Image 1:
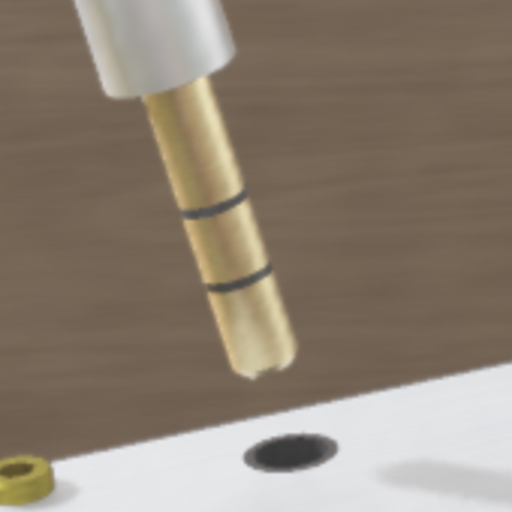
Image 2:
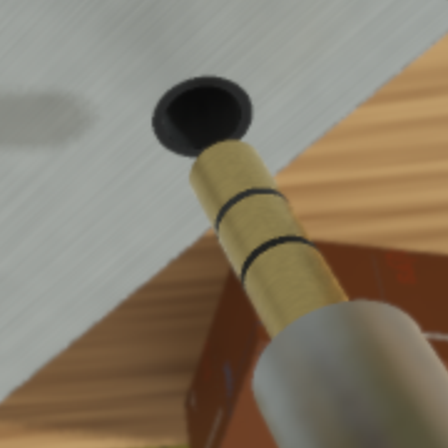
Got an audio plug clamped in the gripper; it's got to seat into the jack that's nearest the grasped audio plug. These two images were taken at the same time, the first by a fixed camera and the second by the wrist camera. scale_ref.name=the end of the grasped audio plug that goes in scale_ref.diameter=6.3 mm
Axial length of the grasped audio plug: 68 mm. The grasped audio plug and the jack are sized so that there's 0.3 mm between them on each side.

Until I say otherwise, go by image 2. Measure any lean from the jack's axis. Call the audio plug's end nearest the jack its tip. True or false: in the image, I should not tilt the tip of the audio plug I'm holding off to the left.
True

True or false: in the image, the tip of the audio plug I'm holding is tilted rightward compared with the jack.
False

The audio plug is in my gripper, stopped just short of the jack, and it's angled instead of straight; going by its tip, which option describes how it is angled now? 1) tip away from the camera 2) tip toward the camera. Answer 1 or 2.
1

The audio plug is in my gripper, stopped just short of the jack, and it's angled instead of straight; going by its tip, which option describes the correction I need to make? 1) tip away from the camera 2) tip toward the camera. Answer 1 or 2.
2

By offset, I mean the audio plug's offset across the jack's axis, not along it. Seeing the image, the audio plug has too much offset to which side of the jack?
The right
